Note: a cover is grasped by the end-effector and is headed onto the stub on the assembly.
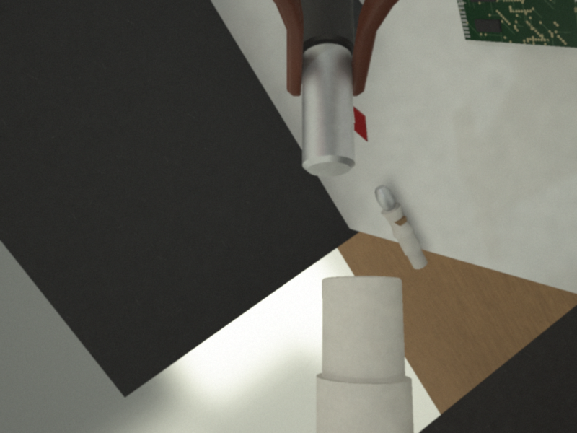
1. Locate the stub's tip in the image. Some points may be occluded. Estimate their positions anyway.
[328, 169]

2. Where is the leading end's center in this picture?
[361, 278]

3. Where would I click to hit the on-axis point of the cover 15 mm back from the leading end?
[362, 362]

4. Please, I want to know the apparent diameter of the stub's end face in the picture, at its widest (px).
43

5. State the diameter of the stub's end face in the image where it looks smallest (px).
15

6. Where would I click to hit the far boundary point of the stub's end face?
[329, 176]

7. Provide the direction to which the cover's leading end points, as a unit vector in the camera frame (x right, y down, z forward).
[0.01, -0.98, 0.20]

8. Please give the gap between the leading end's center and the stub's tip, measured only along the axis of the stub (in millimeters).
22

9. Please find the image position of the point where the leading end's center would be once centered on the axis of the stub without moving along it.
[331, 279]

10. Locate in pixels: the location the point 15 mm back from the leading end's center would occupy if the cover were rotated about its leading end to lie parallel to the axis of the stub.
[364, 362]

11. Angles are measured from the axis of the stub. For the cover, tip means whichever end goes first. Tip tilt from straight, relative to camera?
2.2° toward the camera.

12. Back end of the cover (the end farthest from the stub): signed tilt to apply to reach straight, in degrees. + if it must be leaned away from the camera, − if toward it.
-2.2°

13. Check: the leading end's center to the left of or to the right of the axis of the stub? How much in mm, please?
6 mm right
